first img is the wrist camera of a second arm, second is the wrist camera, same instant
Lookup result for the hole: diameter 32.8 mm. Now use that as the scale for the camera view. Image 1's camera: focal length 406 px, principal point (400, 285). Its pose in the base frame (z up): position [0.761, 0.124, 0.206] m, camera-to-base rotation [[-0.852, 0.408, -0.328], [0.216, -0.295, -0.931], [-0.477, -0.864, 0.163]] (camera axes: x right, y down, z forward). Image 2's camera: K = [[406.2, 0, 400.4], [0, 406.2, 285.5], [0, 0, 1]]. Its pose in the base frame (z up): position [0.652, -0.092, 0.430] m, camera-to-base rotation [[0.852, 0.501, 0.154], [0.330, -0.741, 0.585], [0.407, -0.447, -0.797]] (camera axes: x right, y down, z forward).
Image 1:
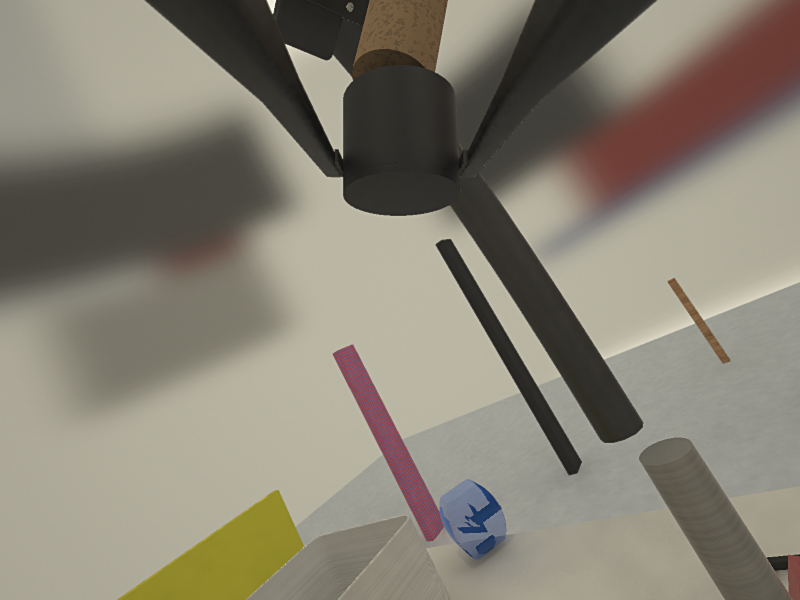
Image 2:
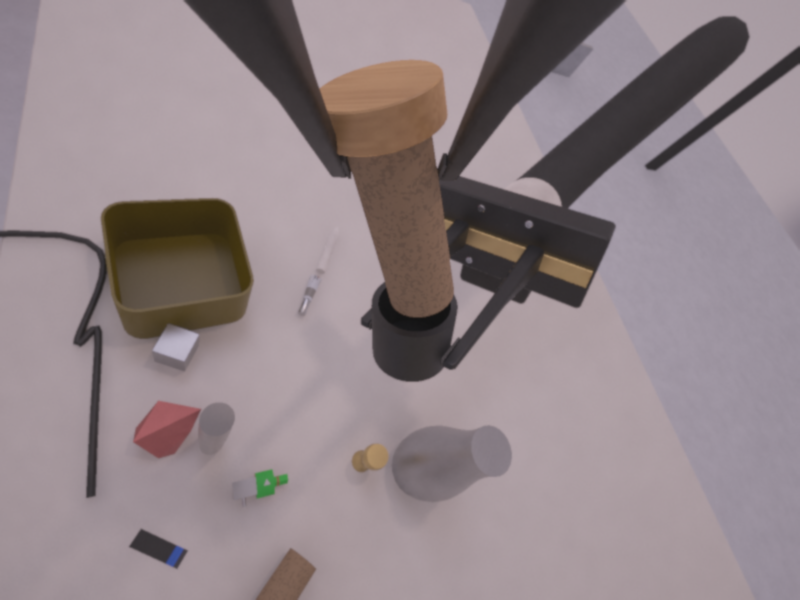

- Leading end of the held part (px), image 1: (391, 83)
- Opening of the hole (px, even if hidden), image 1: (399, 104)
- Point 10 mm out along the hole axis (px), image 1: (398, 78)
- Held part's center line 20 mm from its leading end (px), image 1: (401, 38)
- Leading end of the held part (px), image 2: (421, 292)
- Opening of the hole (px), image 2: (414, 303)
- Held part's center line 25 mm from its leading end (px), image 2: (412, 248)
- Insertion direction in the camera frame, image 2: [-0.04, 0.72, 0.70]
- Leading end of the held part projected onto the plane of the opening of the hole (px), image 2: (420, 303)
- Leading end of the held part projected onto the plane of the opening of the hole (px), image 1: (392, 101)
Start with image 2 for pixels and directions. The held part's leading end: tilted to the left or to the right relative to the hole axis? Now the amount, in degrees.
12.8 degrees right
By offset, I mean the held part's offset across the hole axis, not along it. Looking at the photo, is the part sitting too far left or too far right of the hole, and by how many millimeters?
Too far right, 2.7 mm
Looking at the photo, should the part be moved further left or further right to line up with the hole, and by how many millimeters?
Further left, 2.7 mm
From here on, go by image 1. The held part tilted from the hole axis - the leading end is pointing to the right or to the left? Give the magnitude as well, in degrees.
11.0 degrees left
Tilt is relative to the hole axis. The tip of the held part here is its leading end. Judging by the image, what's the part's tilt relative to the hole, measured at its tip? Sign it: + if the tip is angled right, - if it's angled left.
-11.0°
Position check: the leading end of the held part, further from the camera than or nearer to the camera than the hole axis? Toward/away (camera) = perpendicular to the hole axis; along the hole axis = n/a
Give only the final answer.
Nearer
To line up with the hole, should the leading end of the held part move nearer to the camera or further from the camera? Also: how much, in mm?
1.3 mm further
